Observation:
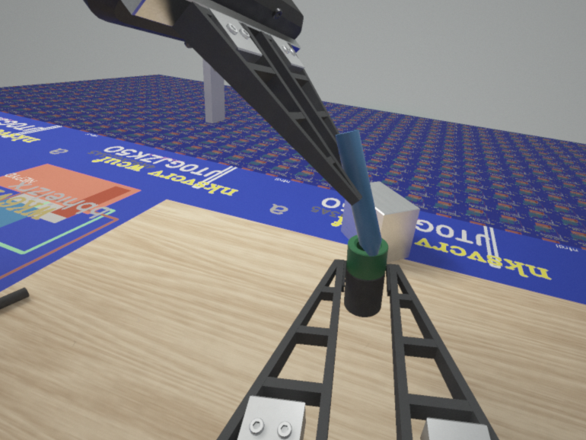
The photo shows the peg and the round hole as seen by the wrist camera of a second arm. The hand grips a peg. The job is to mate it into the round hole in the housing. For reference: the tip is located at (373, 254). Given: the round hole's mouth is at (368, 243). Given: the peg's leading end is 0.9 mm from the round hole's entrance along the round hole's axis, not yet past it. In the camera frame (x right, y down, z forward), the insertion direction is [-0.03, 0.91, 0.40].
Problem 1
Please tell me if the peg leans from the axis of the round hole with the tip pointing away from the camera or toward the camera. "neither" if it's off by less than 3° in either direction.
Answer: Toward
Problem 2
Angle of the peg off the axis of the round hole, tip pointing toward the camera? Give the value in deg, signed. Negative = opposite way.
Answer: 12
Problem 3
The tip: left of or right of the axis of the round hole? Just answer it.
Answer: Right
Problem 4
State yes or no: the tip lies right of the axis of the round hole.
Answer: Yes
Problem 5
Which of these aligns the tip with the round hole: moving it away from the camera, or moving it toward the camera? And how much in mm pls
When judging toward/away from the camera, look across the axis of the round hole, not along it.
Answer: Away, 9.2 mm
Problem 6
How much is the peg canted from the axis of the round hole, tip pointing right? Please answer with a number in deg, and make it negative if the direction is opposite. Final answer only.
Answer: 17
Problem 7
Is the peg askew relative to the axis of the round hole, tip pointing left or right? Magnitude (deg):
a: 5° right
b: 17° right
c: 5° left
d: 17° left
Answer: b
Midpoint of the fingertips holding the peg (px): (361, 196)
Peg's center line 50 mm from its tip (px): (348, 140)
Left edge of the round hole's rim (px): (356, 242)
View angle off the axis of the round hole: 58°
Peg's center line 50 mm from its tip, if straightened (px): (384, 142)
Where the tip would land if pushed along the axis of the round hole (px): (373, 256)
